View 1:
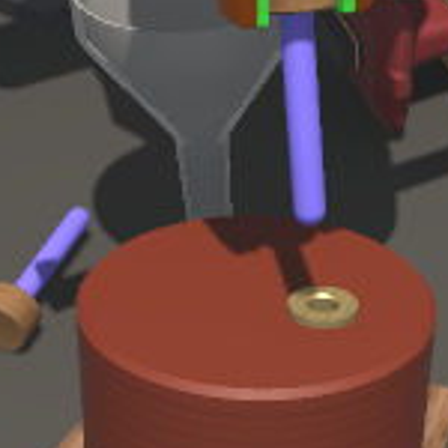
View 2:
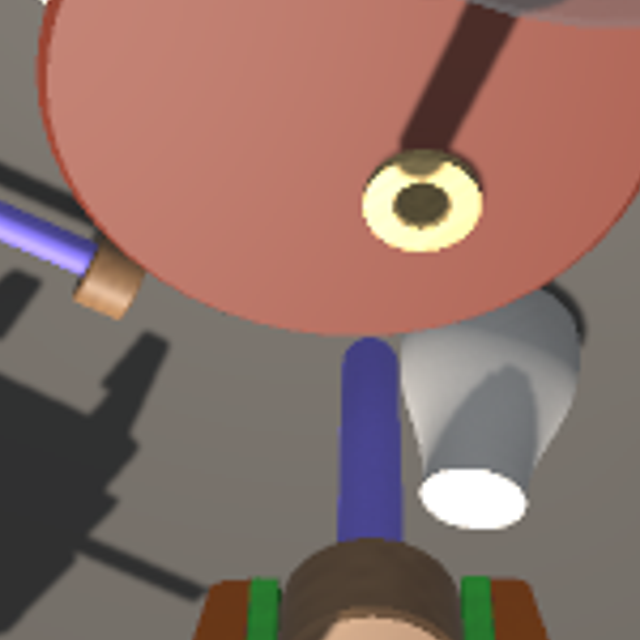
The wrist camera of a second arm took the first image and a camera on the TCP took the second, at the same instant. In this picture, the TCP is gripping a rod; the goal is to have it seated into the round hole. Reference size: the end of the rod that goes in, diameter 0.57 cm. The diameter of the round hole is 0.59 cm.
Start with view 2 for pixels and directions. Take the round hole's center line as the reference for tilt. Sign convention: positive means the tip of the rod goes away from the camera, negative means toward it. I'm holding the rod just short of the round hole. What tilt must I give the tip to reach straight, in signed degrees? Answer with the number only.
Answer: -12

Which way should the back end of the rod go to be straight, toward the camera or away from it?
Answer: Away from the camera, by 12°.

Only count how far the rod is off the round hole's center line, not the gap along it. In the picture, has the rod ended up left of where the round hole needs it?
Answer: Yes

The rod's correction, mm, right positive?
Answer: 6.1 mm

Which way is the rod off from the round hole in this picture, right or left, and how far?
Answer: Left, 6.1 mm

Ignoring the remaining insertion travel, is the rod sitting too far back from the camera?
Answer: Yes.

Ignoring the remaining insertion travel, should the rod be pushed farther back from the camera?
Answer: No.

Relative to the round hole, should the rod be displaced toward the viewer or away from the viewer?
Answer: Toward the viewer
